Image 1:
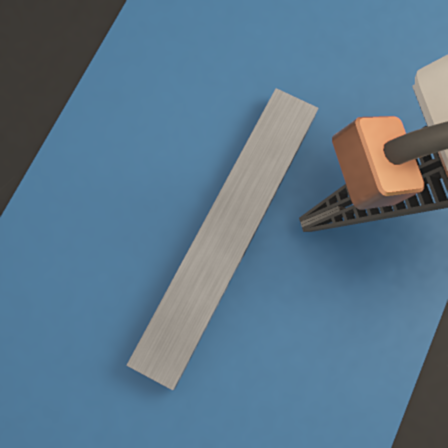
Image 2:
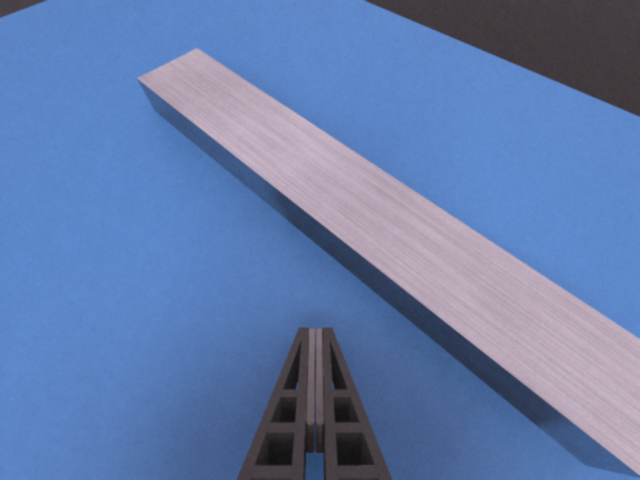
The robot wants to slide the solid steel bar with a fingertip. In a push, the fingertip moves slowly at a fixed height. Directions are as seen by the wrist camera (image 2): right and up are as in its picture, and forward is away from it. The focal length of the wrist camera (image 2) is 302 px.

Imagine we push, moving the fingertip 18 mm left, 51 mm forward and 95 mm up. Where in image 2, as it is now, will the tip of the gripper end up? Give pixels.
[280, 114]

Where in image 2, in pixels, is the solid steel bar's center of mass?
[338, 199]

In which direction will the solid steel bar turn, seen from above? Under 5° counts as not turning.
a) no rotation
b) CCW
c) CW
c

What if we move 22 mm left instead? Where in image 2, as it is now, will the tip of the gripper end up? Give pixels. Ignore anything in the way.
[247, 340]
